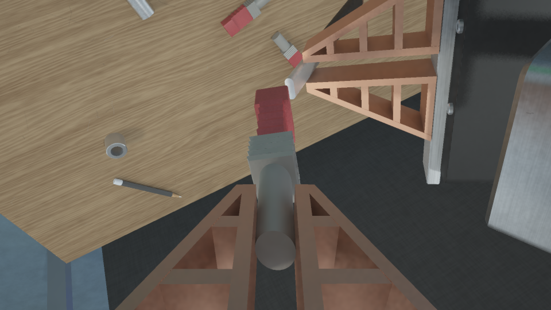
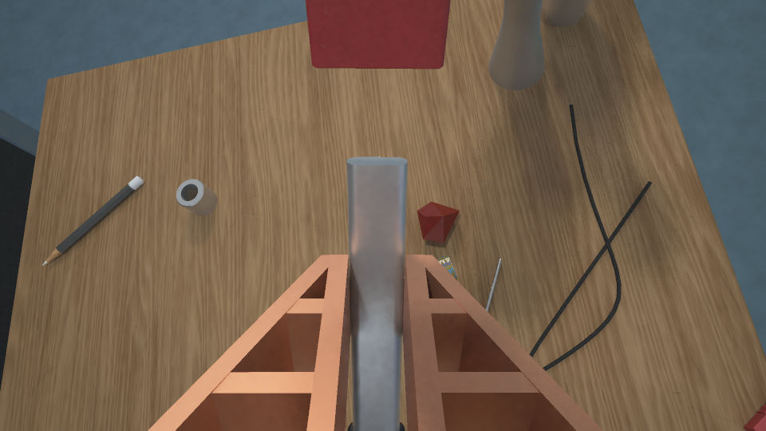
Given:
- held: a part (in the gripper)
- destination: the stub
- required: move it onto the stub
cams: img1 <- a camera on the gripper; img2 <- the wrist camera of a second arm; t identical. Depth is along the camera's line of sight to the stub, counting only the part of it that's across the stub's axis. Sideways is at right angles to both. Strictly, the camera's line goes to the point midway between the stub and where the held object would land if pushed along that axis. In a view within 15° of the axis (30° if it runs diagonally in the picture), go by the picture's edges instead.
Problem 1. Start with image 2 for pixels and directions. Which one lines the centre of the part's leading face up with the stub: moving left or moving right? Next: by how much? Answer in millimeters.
0.0 mm
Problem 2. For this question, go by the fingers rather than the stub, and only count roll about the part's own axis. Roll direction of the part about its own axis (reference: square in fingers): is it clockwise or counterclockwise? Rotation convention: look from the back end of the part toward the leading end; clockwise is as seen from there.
Counterclockwise
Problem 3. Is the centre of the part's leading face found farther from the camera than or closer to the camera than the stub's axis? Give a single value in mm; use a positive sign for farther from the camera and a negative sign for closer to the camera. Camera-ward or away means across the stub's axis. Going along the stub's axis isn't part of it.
0.0
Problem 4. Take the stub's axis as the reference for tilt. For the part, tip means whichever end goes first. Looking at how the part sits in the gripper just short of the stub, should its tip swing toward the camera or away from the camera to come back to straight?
Its tip should swing 21.6° toward the camera.
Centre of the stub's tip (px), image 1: (290, 89)
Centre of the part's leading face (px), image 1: (275, 108)
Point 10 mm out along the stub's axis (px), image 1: (281, 100)
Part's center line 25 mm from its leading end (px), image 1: (275, 143)
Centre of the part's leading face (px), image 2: (377, 47)
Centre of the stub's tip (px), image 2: (377, 161)
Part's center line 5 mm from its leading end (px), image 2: (377, 13)
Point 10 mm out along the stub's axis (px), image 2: (377, 97)
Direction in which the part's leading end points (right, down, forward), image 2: [-0.01, 0.69, 0.73]
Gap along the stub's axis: 17.2 mm
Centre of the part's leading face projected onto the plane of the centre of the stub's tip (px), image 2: (377, 161)
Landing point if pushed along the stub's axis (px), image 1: (290, 88)
